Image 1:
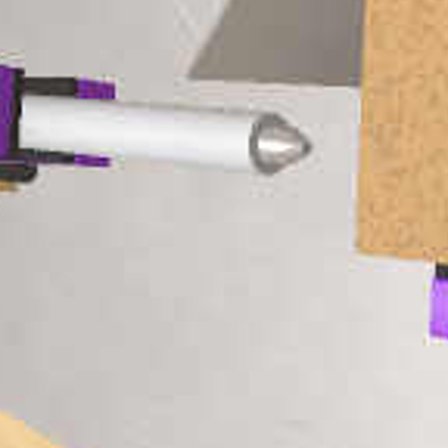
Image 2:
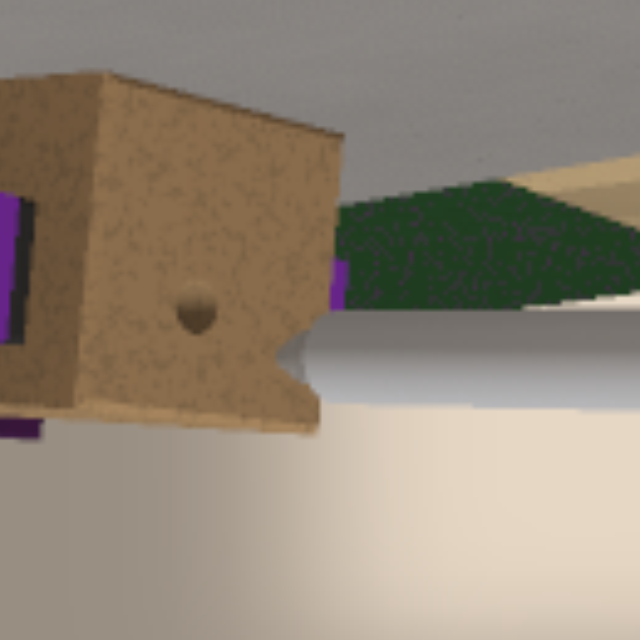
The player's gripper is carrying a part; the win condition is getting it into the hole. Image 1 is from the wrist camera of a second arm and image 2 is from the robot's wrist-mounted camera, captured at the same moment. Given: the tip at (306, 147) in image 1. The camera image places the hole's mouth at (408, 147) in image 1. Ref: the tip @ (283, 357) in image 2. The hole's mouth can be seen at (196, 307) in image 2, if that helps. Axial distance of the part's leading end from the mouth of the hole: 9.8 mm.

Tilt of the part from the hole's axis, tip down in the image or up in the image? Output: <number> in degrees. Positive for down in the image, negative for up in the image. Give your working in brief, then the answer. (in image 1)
Tip at (306, 147)
30 mm back along its center line: (107, 128)
If it were straight, that would be at (102, 136)
The difference has a component of 7.9 px up in the image
At about 8.9 px/mm, that's 7.9 / 8.9 = 0.9 mm
Its back end leans asin(0.9 / 30) = 2° that way, so its tip points down in the image
So: 2
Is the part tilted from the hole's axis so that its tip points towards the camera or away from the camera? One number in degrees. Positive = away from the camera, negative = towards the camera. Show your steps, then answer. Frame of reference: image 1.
Tip at (306, 147)
30 mm back along its center line: (107, 128)
If it were straight, that would be at (102, 136)
The difference has a component of 4.3 px away from the camera
At about 6.81 px/mm, that's 4.3 / 6.81 = 0.6 mm
Its back end leans asin(0.6 / 30) = 1° that way, so its tip points towards the camera
So: -1
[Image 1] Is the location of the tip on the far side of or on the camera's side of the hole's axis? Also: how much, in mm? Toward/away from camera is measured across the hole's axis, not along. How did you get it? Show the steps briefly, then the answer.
Image 1: tip at (306, 147), hole at (408, 147)
Image 2: tip at (283, 357), hole at (196, 307)
Let g be the gap along the axis, d the offset away from image 1's camera, and s the offset downward in image 1
s ≈ 0.5 mm
In image 1 it looks 9.9 mm out along the axis: 0.81 g - 0.59 d = 9.9
In image 2 it looks 3.4 mm across the axis (down is positive): -1.0 d - 0.09 s = 3.4
Solving: g = 9.7 mm, d = -3.4 mm
So: Camera's side, 3.4 mm
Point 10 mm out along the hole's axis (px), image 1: (327, 143)
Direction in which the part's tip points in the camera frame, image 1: [0.76, 0.10, -0.64]
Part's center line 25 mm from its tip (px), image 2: (571, 359)
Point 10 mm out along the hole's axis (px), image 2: (294, 308)
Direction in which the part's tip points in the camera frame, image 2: [-0.81, -0.03, 0.58]
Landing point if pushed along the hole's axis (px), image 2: (188, 354)
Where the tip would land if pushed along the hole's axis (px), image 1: (386, 151)
